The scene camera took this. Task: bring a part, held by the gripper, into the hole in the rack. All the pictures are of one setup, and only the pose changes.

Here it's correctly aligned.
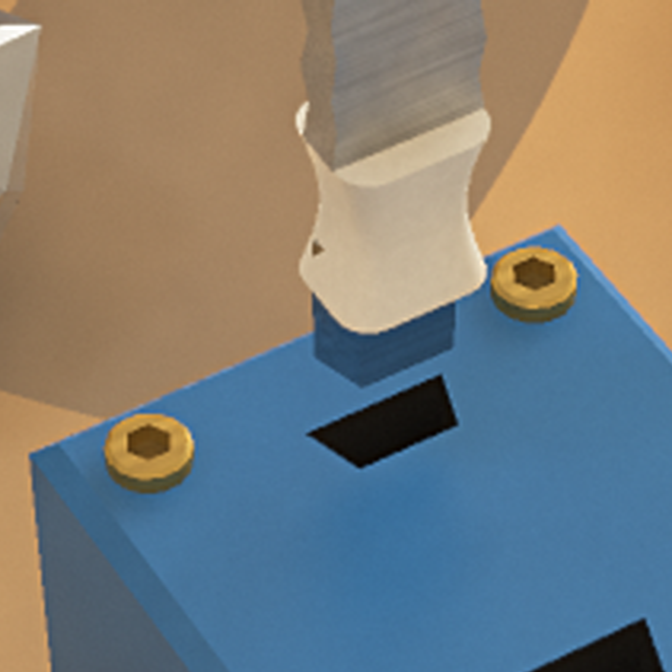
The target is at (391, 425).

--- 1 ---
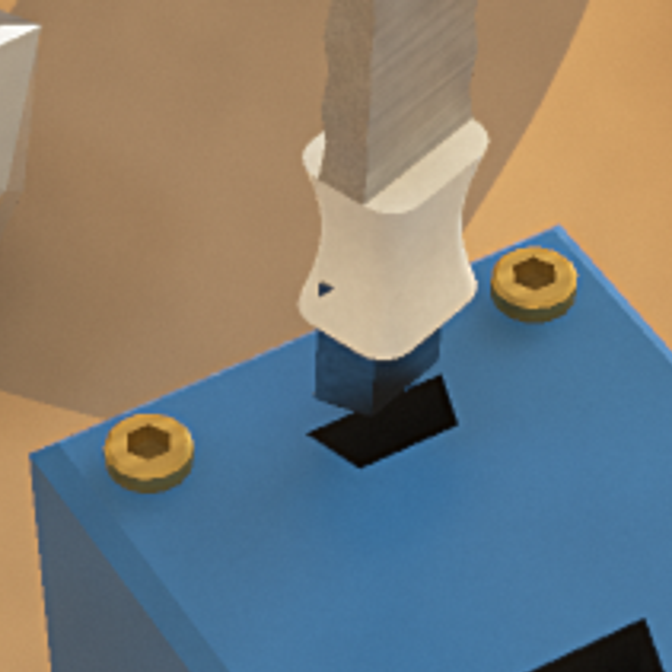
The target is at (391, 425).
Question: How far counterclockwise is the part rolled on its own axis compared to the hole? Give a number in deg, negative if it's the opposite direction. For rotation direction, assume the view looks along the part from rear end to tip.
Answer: 20

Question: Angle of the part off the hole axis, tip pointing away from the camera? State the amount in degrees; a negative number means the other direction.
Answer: -2

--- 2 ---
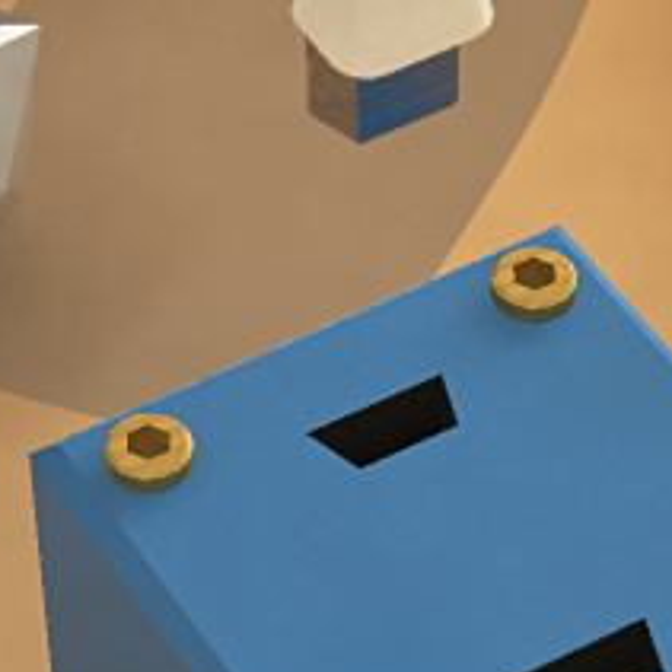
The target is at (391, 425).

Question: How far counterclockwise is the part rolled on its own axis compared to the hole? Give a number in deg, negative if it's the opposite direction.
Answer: 0

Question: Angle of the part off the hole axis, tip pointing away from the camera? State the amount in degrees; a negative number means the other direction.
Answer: 0

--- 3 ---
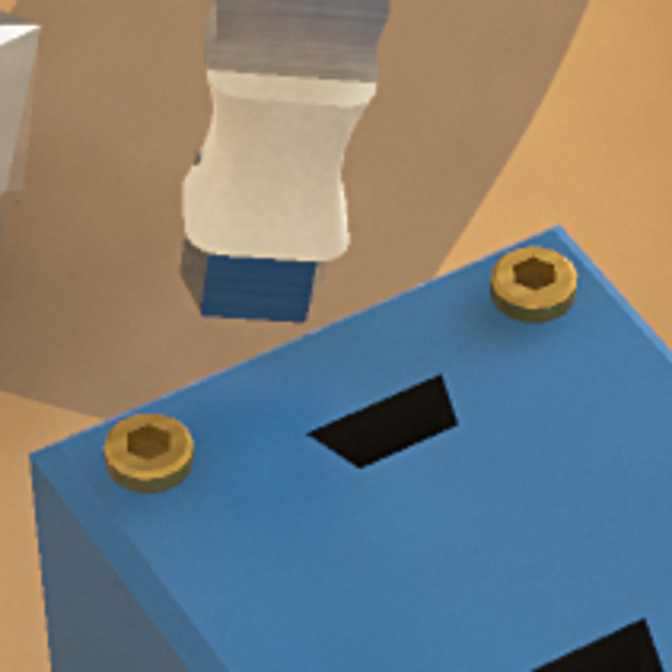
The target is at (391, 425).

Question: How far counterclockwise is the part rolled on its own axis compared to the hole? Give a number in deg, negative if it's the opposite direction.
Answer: -28

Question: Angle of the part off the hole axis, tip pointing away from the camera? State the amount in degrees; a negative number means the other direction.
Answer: -5
